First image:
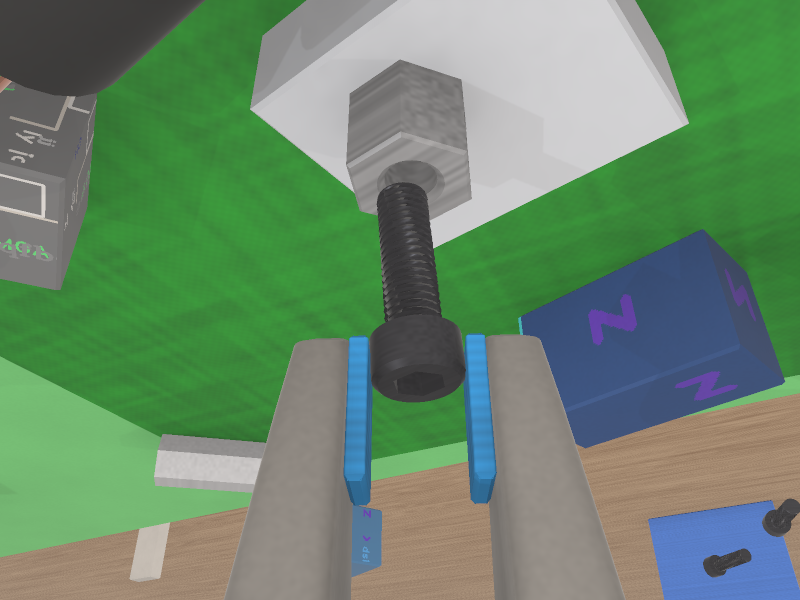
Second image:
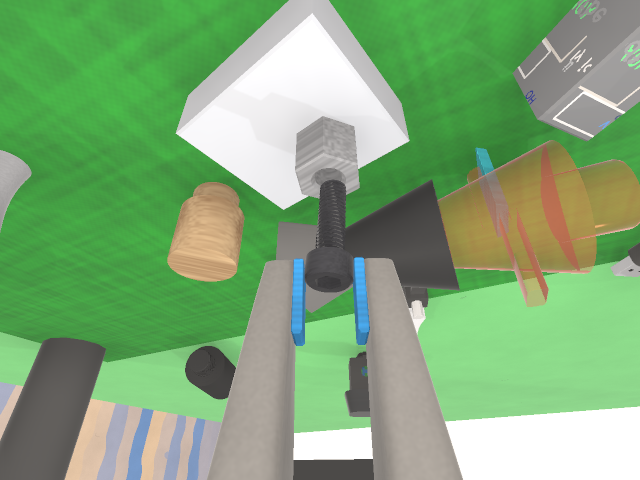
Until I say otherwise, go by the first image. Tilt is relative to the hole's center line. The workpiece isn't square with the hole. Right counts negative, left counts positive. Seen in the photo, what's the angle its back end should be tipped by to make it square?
4°
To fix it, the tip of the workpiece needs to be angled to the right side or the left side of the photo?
It needs to be angled to the right side.
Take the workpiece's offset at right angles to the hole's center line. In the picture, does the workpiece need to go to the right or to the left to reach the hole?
It needs to go to the right.
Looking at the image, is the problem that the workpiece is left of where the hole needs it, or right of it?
It's left of it.
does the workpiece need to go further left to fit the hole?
no
